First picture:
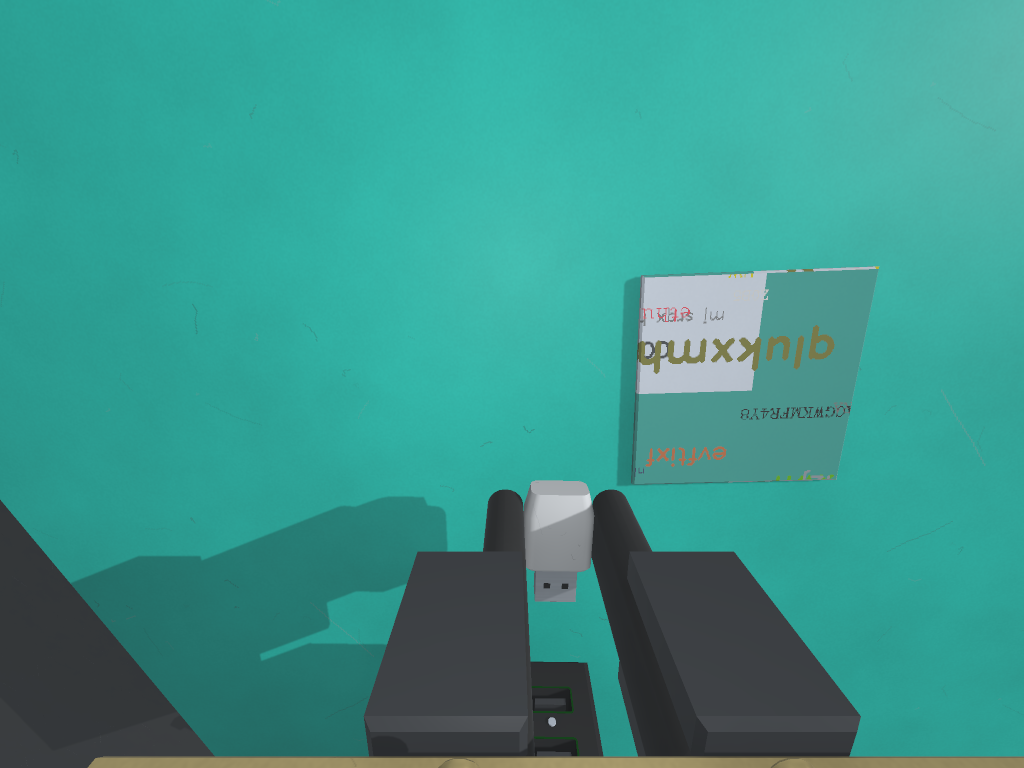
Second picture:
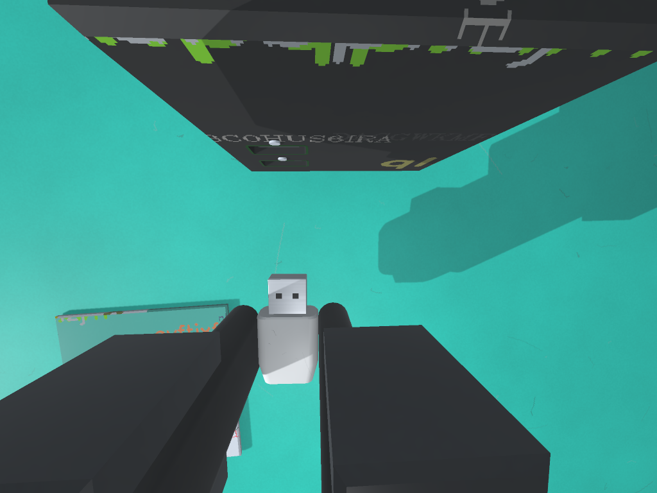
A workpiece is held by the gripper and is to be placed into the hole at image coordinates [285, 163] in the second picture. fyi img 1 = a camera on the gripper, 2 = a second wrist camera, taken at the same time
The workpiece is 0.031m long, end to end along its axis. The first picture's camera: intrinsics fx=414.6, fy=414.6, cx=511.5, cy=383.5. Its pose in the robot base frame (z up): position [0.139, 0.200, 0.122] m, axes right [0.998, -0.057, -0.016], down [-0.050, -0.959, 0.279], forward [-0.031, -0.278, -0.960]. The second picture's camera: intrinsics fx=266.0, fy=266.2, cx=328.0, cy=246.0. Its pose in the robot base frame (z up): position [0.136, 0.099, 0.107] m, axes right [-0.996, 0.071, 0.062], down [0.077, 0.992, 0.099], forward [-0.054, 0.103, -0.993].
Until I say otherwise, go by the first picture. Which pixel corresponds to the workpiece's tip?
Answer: [554, 594]
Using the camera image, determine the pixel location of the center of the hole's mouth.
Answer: [550, 699]
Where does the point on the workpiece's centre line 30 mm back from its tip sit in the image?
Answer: [559, 492]
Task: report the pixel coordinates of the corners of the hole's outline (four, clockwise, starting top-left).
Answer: [529, 687], [569, 688], [572, 711], [530, 711]
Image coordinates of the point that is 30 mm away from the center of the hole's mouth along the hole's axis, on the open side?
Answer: [553, 611]
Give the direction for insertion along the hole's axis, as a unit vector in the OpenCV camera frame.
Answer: [0.00, 0.96, 0.28]
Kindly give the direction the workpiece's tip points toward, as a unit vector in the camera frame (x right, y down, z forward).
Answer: [-0.02, 0.97, 0.23]
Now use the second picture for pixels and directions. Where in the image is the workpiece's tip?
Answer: [288, 276]
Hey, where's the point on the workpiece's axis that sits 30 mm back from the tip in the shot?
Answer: [289, 371]
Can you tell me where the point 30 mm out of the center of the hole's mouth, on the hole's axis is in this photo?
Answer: [288, 278]
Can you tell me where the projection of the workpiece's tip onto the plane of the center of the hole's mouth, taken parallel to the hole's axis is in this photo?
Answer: [284, 167]
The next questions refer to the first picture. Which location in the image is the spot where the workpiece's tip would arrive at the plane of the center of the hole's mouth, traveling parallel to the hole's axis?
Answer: [551, 681]
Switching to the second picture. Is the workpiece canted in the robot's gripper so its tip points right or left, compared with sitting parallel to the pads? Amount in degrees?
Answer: right, 1°
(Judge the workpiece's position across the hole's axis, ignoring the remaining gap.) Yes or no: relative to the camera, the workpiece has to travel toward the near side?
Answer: Yes
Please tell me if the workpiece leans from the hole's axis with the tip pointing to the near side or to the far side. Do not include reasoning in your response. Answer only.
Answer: near side
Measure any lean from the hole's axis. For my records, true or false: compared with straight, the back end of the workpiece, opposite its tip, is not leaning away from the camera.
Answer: False
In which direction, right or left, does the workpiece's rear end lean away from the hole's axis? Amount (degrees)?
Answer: left, 1°
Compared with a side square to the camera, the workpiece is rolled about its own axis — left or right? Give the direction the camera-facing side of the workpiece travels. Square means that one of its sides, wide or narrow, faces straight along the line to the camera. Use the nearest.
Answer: left
